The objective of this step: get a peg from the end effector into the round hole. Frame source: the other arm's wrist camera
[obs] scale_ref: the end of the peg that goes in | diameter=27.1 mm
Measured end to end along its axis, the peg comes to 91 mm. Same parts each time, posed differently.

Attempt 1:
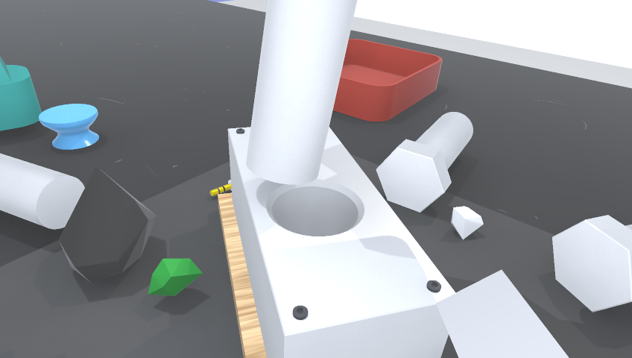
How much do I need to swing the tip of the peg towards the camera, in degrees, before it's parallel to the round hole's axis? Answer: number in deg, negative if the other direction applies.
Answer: -4.7

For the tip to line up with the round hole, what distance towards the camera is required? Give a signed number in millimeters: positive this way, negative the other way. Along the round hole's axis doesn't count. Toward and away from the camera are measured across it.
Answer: 9.6

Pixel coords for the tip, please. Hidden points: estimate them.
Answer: (282, 166)

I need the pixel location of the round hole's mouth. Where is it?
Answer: (315, 205)

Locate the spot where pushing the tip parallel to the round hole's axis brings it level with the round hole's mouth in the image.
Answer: (282, 189)

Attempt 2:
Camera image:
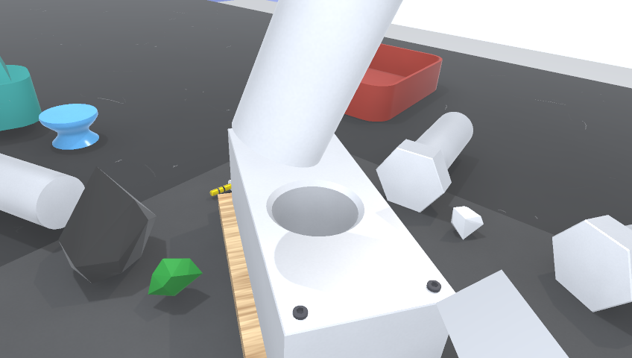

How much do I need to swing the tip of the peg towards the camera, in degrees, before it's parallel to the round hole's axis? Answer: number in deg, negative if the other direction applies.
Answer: -1.7

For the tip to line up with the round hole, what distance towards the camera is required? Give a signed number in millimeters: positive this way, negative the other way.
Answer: -17.0

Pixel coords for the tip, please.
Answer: (277, 139)

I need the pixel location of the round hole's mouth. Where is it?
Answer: (315, 205)

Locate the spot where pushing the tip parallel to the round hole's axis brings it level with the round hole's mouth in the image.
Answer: (276, 233)

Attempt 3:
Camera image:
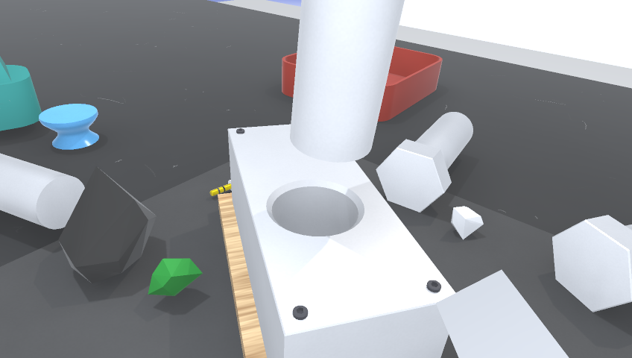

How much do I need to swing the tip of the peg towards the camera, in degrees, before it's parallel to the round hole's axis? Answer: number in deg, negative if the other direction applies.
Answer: 4.3

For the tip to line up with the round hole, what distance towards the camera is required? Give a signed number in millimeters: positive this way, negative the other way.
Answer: -0.8

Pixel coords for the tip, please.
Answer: (330, 139)

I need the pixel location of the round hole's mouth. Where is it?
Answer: (315, 205)

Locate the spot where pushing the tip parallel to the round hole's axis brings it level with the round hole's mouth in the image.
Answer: (325, 207)

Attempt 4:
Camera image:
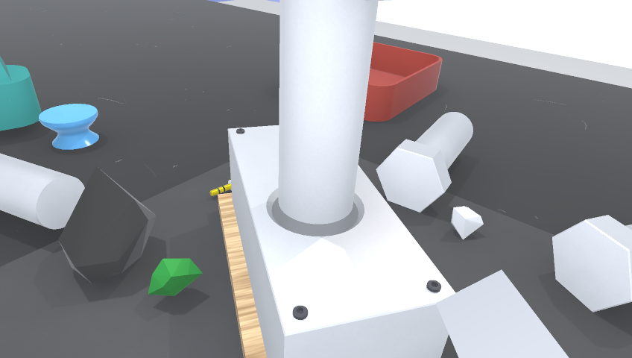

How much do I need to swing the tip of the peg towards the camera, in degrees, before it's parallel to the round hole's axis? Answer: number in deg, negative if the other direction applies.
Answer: 0.0

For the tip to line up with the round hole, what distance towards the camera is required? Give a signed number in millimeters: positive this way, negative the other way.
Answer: 0.0

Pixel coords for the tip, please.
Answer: (315, 201)

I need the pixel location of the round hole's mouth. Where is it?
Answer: (315, 205)

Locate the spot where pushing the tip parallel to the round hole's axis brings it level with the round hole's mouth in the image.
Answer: (315, 205)

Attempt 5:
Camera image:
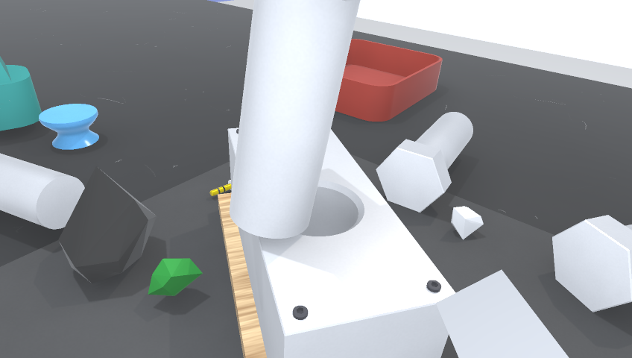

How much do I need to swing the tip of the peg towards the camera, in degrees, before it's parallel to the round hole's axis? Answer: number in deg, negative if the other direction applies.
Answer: -3.4

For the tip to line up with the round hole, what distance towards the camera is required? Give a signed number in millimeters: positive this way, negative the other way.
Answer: -10.6

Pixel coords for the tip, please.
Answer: (270, 214)

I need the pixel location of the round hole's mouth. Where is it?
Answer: (315, 205)

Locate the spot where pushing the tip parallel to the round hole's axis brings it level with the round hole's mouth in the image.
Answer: (270, 221)

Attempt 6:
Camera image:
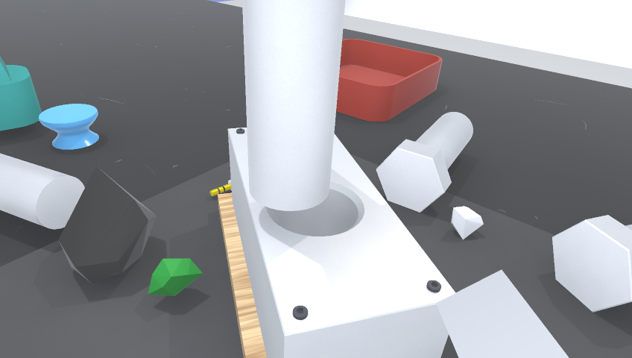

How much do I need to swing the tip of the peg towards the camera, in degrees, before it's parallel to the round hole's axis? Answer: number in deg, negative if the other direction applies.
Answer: 0.1

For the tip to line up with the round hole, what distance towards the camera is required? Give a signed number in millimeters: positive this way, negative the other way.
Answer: -5.4

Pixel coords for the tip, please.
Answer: (289, 187)

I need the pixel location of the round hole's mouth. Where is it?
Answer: (315, 205)

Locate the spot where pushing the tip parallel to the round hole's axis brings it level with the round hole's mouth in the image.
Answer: (288, 212)

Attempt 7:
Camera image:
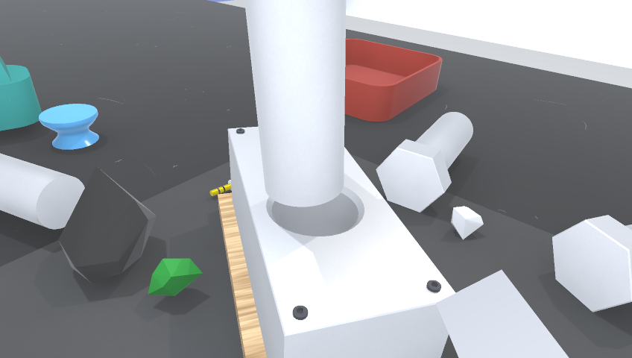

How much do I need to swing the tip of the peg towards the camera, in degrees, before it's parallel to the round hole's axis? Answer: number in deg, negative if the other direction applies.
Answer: 0.9

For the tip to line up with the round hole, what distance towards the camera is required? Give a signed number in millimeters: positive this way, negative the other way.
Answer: -3.2

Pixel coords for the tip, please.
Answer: (304, 183)

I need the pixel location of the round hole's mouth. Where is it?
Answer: (315, 205)

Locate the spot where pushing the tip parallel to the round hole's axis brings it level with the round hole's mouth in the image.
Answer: (303, 209)

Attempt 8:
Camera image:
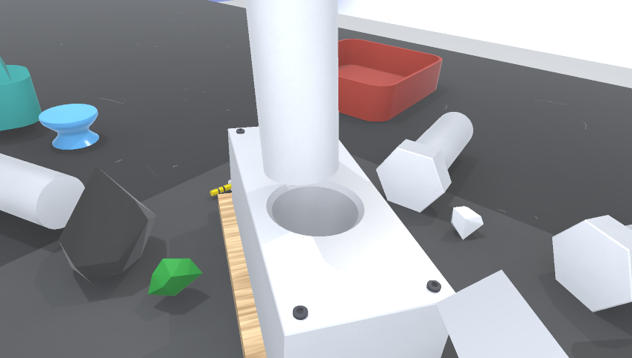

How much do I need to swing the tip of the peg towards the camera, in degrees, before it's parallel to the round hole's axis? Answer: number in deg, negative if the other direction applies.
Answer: -2.1

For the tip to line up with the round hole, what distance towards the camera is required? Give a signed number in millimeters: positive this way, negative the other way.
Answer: 5.7

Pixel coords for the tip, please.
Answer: (301, 166)

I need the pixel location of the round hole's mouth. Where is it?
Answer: (315, 205)

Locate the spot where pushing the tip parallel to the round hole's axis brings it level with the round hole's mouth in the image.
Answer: (300, 195)
